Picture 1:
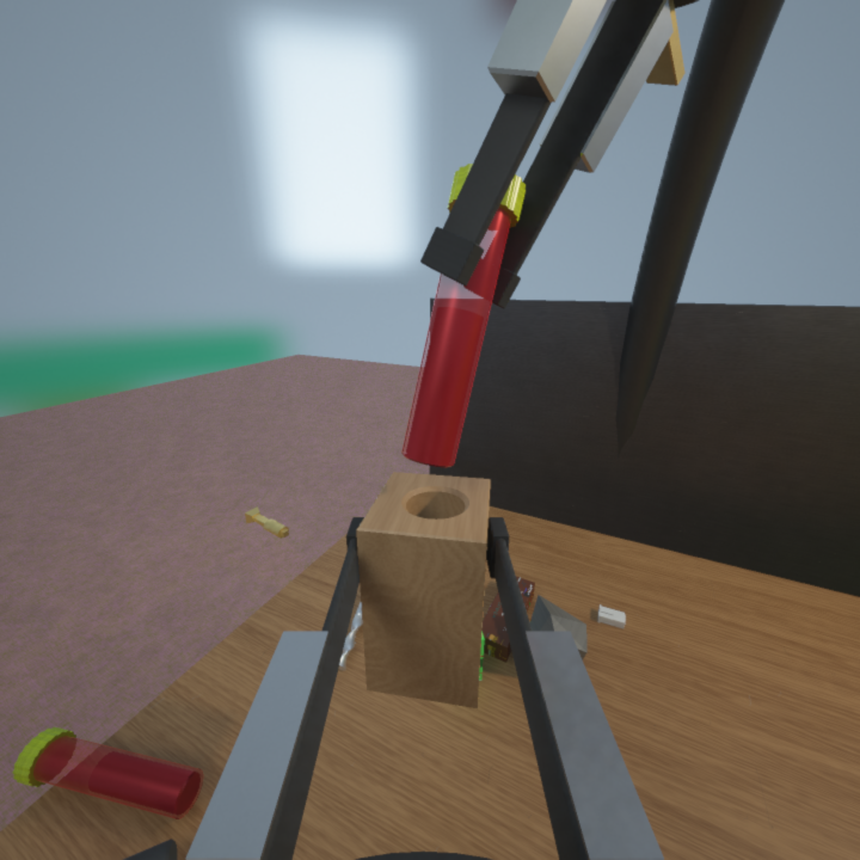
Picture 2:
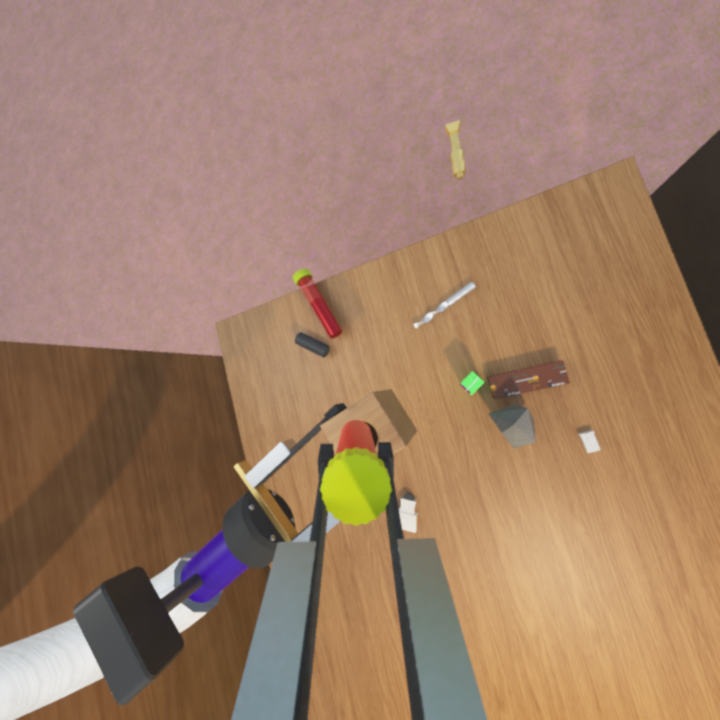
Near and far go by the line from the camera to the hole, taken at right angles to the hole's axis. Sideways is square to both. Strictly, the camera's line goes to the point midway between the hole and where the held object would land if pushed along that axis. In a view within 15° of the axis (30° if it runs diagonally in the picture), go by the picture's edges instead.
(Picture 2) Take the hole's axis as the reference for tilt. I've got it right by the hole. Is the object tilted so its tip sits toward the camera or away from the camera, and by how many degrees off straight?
Tip away from the camera, 13°

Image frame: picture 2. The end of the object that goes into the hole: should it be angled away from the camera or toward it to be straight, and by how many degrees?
Toward the camera, 13°

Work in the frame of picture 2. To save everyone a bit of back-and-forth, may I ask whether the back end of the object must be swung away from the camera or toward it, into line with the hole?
Away

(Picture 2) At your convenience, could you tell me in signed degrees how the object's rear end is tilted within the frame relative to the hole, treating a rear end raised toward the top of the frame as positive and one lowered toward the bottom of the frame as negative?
-10°

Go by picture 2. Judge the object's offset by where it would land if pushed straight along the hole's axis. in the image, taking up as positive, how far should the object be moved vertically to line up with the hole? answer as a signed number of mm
-4.5 mm

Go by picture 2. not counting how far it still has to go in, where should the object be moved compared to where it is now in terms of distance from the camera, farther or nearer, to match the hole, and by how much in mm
farther, 3.3 mm

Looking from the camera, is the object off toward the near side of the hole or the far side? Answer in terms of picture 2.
Near side
